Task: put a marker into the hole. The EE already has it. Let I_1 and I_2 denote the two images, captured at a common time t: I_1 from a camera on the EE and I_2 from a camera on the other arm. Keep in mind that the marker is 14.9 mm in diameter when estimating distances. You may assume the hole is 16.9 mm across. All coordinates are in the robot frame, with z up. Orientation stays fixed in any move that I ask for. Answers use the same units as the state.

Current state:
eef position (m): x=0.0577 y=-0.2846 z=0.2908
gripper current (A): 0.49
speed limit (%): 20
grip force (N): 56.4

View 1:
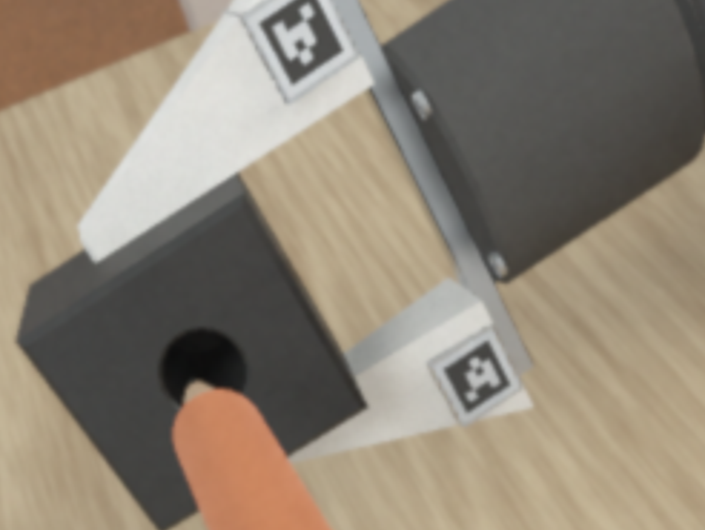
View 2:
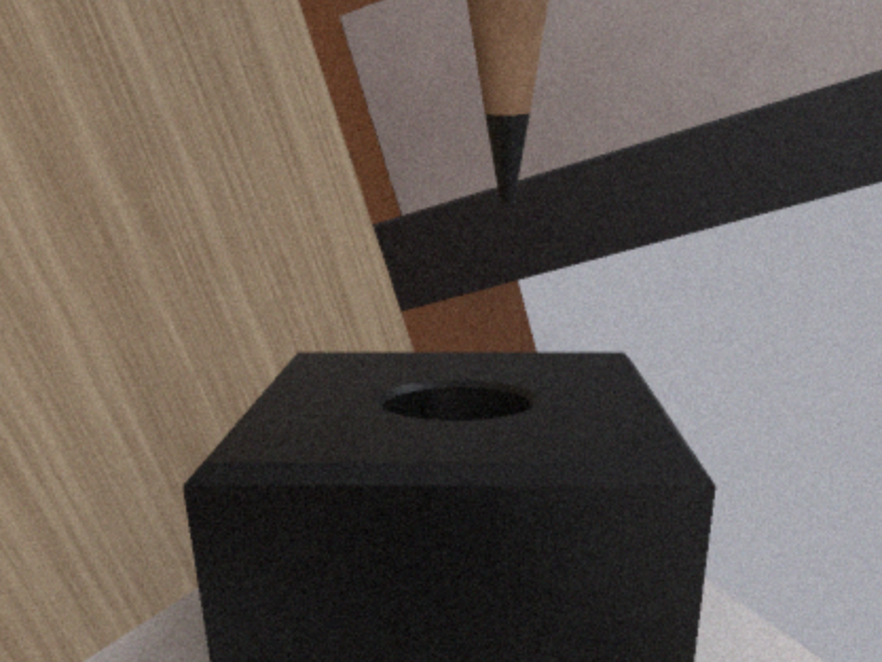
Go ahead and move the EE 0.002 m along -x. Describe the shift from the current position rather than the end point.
x=-0.0020 y=0.0000 z=0.0000
